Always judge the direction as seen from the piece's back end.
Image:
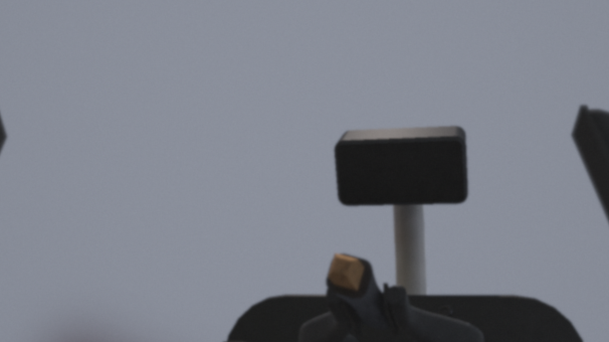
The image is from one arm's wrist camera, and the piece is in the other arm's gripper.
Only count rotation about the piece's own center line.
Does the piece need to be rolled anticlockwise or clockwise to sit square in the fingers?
clockwise
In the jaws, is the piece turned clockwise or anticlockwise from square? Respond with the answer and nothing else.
anticlockwise
